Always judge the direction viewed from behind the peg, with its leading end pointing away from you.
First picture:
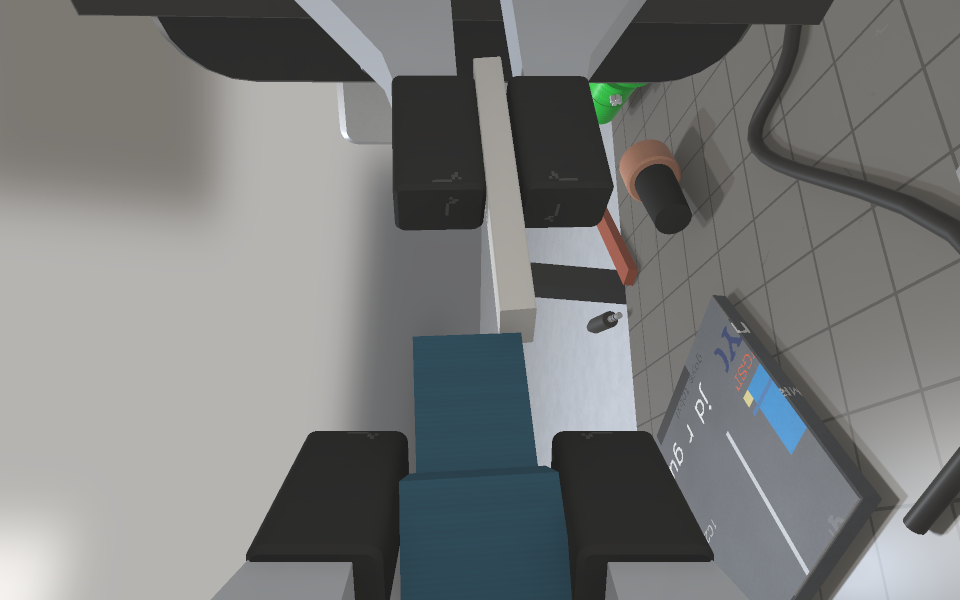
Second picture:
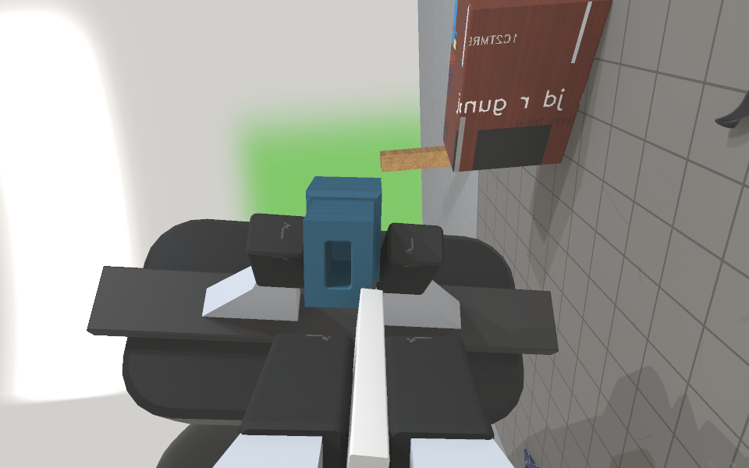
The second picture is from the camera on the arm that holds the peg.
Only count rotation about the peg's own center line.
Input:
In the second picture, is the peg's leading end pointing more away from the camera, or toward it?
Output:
Away

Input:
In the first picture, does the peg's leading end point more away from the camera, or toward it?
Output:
Toward

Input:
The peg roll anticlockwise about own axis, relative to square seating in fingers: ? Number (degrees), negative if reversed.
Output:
-5
